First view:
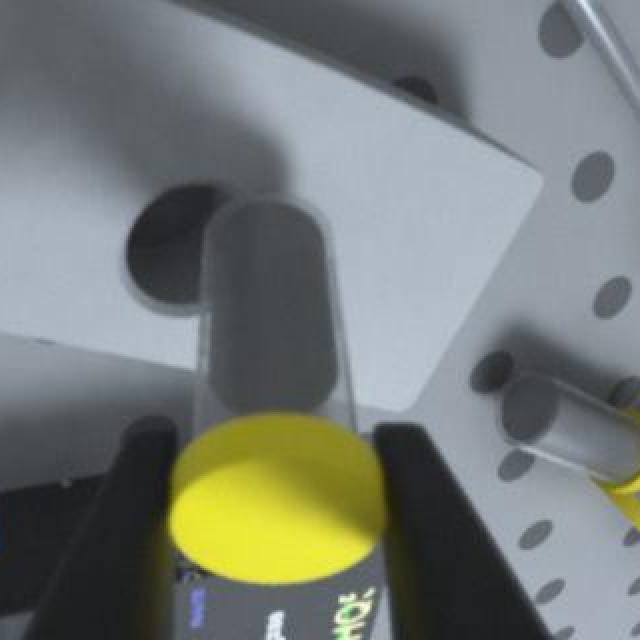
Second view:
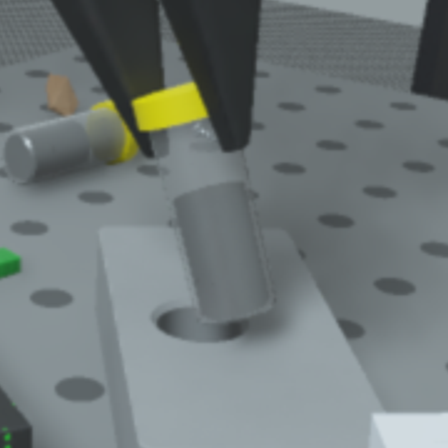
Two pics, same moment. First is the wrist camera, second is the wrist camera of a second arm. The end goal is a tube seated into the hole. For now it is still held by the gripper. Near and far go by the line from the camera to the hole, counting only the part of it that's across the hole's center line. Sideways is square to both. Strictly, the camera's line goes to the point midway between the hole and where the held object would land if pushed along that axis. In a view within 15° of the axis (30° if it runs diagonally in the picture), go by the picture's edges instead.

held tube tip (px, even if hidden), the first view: (268, 240)
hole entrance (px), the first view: (193, 250)
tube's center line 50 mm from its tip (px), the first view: (277, 483)
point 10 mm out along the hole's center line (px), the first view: (211, 278)
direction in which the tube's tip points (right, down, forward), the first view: [-0.03, -0.76, 0.65]
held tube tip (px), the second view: (236, 311)
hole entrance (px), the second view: (200, 319)
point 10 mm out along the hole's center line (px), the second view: (203, 285)
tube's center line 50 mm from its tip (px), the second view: (190, 116)
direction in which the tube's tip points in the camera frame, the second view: [0.26, 0.91, 0.32]
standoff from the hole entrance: 6.6 mm
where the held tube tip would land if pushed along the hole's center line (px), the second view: (234, 334)
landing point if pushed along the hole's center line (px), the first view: (255, 224)

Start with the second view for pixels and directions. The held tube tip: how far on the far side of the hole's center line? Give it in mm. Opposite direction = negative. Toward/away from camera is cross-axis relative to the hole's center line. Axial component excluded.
-6.7

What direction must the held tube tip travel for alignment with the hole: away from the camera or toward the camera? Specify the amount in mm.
away, 6.7 mm

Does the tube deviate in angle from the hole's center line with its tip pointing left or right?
right

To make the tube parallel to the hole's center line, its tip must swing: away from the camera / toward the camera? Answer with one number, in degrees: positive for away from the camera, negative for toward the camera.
10
